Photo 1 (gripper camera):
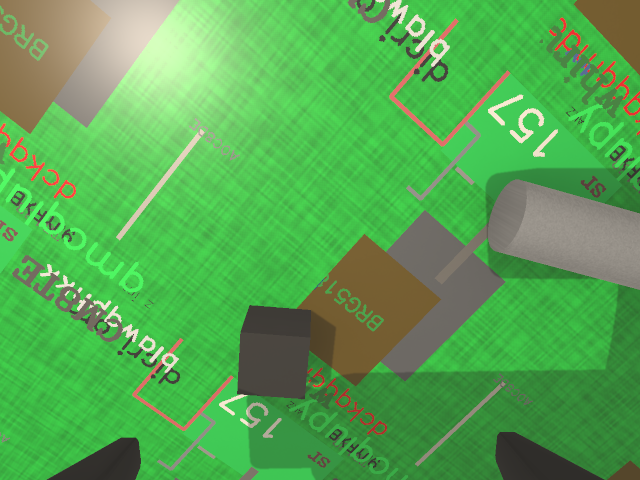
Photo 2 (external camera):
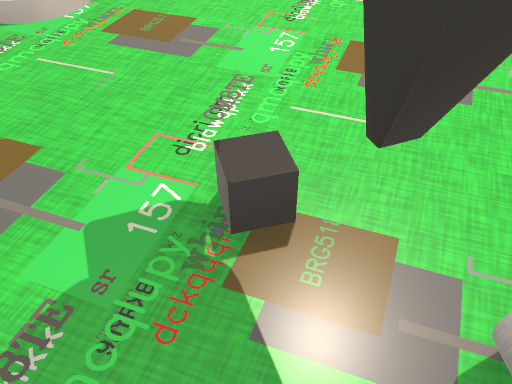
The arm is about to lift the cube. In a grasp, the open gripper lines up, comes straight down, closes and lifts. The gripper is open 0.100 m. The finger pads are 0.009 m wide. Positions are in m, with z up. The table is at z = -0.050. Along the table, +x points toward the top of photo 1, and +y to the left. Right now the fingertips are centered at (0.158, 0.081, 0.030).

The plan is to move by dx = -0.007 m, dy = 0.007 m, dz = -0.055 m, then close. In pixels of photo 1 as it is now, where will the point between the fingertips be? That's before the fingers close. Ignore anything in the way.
(300, 370)

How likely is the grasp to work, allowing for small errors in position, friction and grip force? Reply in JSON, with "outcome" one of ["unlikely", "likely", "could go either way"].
{"outcome": "could go either way"}

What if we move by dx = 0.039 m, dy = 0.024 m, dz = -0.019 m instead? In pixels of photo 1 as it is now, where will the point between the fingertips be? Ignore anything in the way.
(238, 294)

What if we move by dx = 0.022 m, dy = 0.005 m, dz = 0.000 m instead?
(298, 378)
